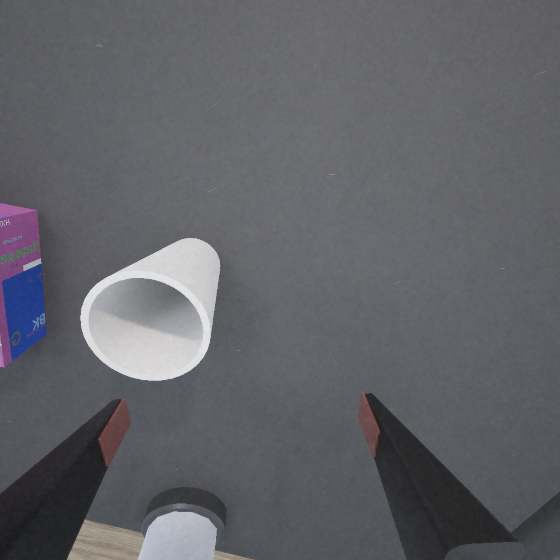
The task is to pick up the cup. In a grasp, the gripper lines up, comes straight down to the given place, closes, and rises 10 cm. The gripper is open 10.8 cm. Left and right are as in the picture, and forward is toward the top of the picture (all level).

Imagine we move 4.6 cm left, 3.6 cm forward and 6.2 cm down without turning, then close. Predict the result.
It's held firmly, and lifts cleanly.

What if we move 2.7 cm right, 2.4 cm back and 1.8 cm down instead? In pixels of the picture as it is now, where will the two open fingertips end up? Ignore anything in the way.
(201, 417) and (394, 412)

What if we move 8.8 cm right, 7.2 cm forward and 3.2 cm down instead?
(315, 239) and (528, 239)

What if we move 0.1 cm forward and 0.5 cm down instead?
(132, 400) and (356, 395)

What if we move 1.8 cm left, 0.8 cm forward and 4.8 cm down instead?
(130, 339) and (309, 336)

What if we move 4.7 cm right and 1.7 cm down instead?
(235, 381) and (436, 377)

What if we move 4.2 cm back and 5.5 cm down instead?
(174, 395) and (330, 391)

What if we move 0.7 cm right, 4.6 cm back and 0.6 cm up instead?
(154, 491) and (367, 483)

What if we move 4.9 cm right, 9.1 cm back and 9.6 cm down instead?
(251, 403) and (372, 400)
